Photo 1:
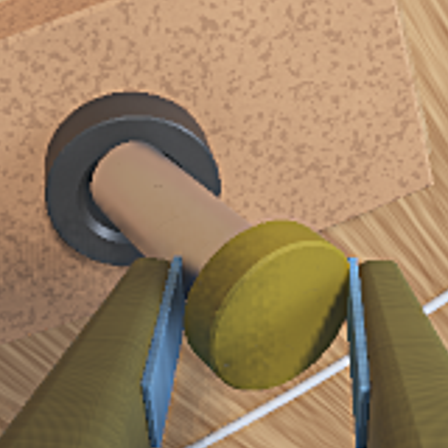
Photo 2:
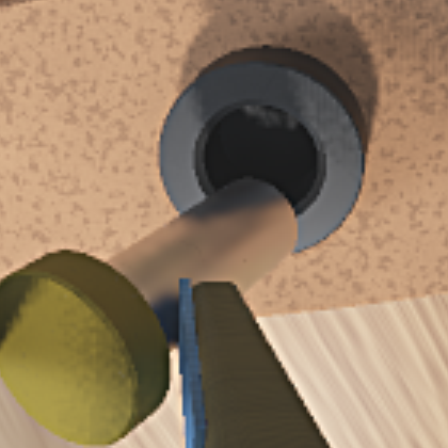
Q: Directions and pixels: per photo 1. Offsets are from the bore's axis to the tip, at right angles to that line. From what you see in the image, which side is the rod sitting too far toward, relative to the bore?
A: The left
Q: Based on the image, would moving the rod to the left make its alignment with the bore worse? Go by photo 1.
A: Yes
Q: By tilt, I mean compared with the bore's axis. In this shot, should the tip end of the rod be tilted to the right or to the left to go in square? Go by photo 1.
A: It should be tilted to the right.
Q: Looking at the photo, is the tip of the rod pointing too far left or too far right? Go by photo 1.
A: It's pointing too far left.
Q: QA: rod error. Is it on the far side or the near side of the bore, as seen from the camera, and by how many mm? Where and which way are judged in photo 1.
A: Near side, 7 mm
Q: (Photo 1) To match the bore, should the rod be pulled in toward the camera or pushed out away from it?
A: Pushed out
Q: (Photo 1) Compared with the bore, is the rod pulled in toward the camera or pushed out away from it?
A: Pulled in
